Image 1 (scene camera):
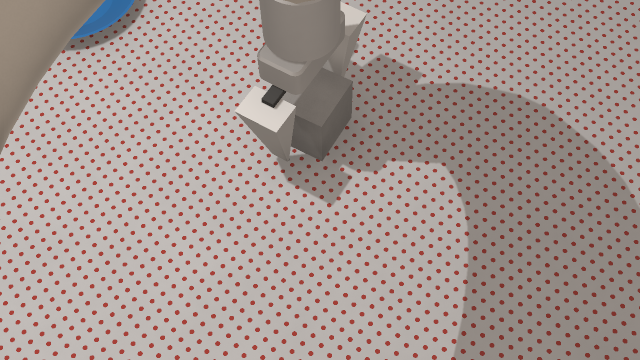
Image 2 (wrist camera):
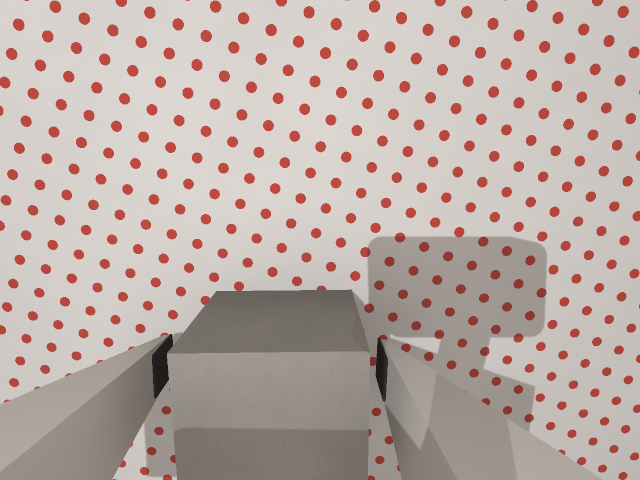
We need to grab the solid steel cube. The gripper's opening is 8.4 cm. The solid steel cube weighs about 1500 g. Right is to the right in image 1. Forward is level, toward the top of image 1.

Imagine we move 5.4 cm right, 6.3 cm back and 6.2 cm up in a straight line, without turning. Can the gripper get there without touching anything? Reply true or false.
false
